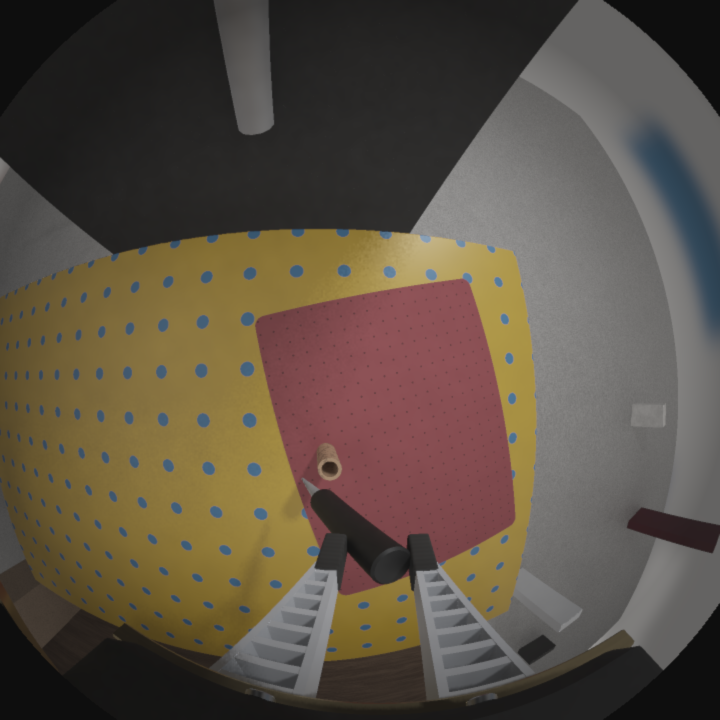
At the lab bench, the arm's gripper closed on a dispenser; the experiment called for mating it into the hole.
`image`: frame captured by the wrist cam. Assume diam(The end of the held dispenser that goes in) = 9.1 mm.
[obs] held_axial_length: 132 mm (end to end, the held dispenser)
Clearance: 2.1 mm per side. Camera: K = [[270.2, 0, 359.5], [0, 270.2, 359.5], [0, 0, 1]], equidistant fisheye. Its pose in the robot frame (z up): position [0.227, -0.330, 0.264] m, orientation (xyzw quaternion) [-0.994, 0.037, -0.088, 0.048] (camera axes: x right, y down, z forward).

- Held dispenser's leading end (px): (302, 478)
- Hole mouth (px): (329, 469)
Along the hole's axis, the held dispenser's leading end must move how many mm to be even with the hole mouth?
Hard to tell at this size: roughly 0 to 12 mm. A closer look would help.
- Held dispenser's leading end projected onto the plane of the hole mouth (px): (302, 477)
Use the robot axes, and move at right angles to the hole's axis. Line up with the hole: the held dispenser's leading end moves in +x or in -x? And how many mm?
+x, 21.7 mm
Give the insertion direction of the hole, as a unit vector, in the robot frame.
[0.00, 0.00, -1.00]
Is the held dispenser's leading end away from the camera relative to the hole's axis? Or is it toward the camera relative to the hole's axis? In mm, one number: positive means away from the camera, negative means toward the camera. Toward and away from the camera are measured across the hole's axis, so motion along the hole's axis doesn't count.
+6.4
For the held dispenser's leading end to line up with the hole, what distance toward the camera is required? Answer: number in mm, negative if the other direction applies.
+6.4
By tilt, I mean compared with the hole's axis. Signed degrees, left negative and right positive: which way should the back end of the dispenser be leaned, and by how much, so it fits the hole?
-14.9°
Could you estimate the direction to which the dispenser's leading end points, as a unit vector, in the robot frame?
[-0.26, -0.04, -0.96]
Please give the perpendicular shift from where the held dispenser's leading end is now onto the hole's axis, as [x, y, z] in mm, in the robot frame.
[21.7, 5.1, 0.0]
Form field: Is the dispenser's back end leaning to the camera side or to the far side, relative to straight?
The back end leans 3.6° to the camera side.
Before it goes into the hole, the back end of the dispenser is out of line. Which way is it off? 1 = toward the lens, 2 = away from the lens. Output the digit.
1
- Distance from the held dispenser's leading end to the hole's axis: 22.3 mm
